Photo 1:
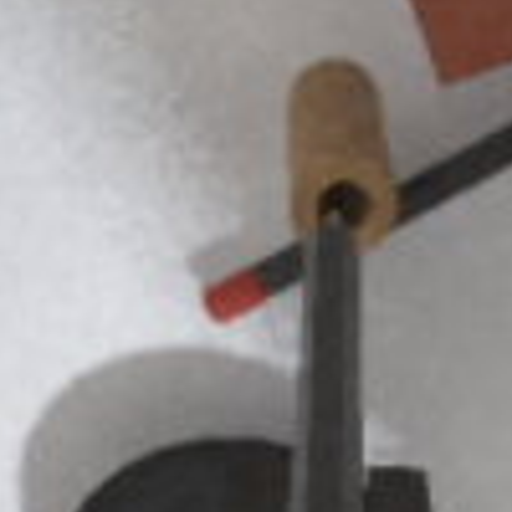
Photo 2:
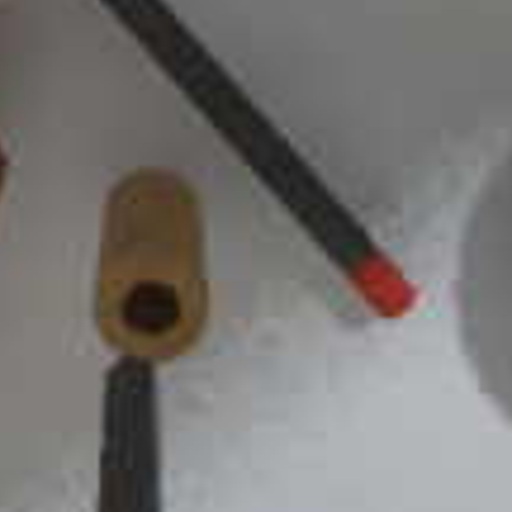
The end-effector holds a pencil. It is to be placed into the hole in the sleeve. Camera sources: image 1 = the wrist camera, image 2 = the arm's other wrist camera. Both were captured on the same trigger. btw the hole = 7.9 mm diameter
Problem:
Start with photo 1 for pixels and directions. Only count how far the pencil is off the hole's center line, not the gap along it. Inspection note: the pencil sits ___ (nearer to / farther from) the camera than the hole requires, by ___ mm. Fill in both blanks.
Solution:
Nearer to, 3.0 mm
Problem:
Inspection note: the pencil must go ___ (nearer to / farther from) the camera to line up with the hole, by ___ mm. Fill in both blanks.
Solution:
Farther from, 3.0 mm
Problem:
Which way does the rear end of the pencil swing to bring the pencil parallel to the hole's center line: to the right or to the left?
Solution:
right
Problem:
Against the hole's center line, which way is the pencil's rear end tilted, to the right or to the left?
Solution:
left
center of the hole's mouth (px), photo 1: [343, 208]
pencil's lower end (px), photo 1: [333, 214]
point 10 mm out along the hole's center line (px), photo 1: [345, 234]
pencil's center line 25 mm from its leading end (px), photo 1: [331, 289]
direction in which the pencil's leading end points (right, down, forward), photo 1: [-0.03, -0.29, 0.96]
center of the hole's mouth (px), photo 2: [151, 310]
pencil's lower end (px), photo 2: [132, 349]
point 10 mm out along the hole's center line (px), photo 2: [150, 334]
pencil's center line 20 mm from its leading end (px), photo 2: [131, 411]
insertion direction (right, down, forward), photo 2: [-0.02, -0.26, 0.97]
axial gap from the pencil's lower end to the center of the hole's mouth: 9.4 mm
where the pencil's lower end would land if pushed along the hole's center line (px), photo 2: [133, 326]
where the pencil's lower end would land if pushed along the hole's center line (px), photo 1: [331, 190]
